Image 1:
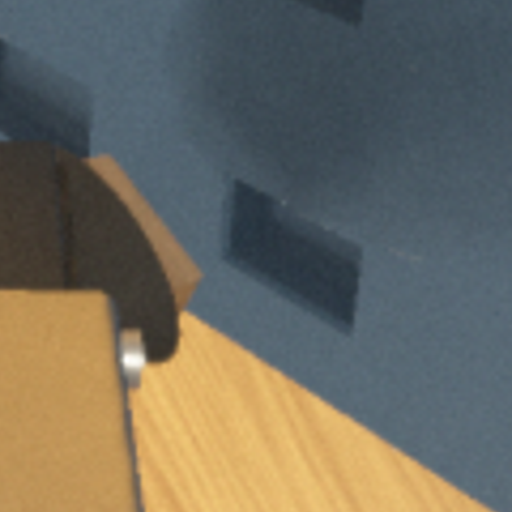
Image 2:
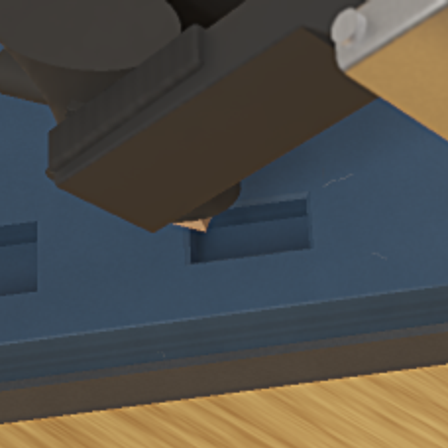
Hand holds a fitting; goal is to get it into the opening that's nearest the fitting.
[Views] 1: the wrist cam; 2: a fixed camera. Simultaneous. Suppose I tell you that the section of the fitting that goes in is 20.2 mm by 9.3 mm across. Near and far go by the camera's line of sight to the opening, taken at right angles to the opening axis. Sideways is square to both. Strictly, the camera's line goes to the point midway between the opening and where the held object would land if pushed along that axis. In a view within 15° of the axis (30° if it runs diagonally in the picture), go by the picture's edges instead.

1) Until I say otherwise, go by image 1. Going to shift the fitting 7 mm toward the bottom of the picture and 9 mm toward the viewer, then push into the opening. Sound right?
Not yet. Turn the fitting 25° anticlockwise, as seen from its rear end. Then make that move, and slide it straight in.
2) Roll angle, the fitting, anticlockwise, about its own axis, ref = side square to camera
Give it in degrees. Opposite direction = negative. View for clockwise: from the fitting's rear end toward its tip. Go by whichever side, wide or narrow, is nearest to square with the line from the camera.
30
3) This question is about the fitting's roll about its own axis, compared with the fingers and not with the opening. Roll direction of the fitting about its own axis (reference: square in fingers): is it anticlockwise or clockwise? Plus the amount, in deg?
Clockwise, 25°
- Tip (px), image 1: [144, 239]
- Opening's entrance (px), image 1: [287, 252]
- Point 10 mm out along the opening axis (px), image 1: [222, 277]
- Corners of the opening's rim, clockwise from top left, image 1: [229, 179], [357, 250], [347, 329], [223, 254]
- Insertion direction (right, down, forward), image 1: [0.84, -0.30, 0.45]
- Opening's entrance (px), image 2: [247, 228]
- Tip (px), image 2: [163, 197]
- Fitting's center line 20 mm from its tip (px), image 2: [129, 124]
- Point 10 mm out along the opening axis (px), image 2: [234, 197]
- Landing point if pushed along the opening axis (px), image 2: [182, 234]
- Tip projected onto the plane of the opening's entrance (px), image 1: [221, 211]
